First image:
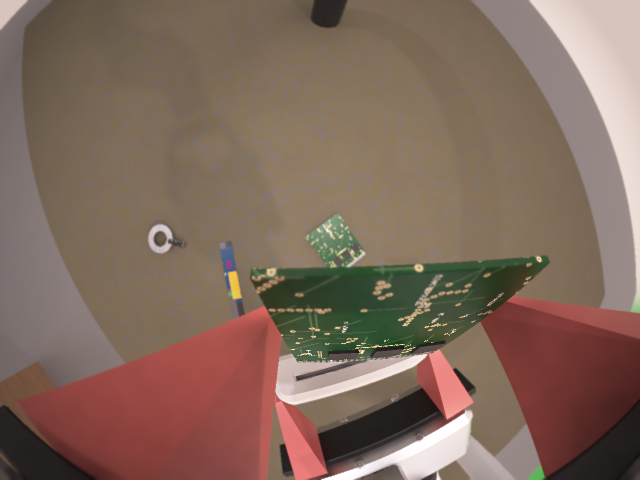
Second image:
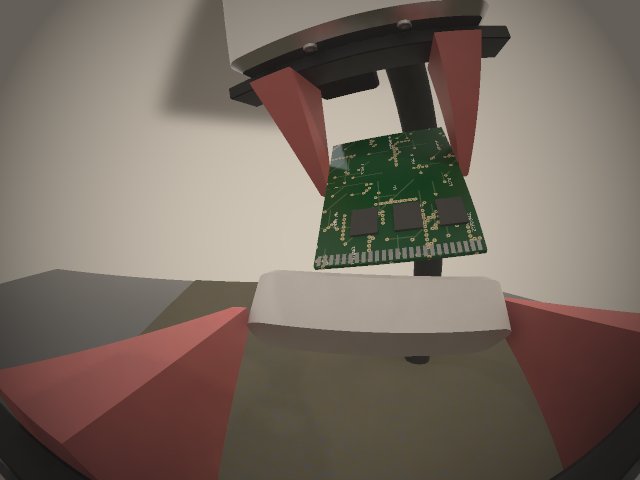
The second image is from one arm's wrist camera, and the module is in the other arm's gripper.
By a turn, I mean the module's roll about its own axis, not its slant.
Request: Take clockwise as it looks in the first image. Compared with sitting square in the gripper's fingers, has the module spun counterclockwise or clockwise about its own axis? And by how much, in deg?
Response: 0.1° counterclockwise

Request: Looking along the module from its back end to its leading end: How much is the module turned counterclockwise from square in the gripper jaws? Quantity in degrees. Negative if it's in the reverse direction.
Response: +0.1
